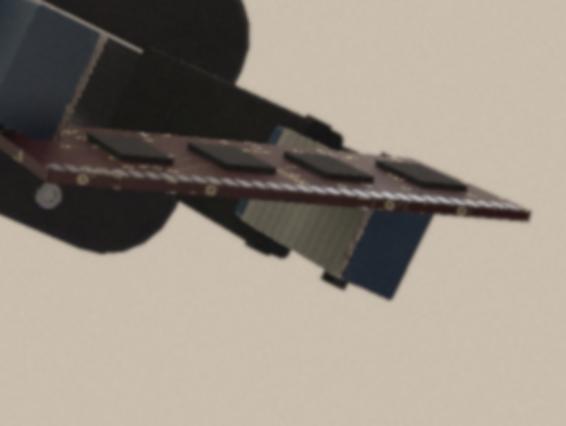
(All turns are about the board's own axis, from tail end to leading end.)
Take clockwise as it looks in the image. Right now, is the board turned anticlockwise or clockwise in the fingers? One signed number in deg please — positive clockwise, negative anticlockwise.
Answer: -19
